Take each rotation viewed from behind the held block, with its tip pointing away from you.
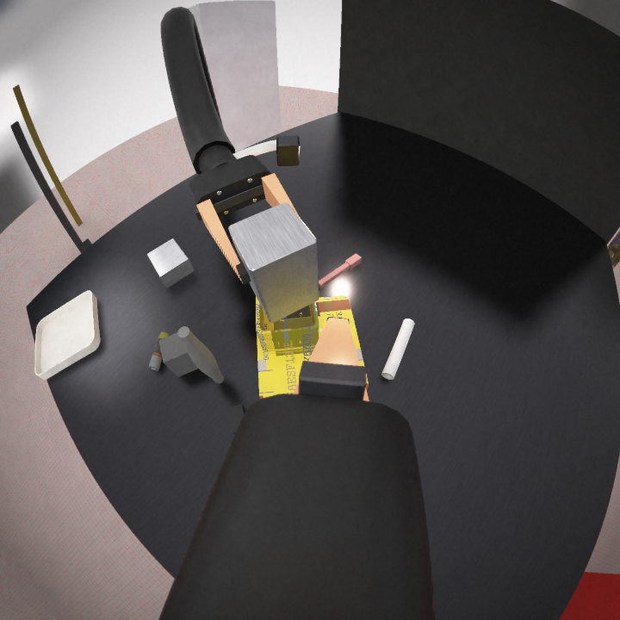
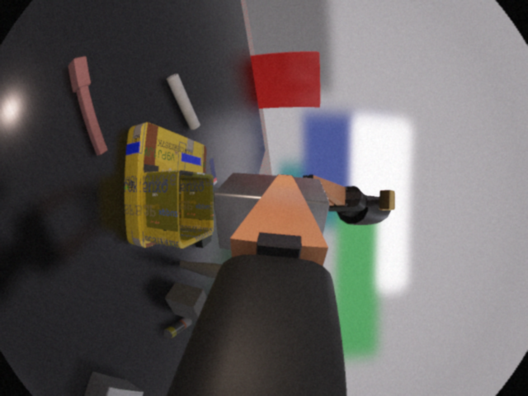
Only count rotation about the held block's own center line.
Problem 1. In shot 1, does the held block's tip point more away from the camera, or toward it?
away
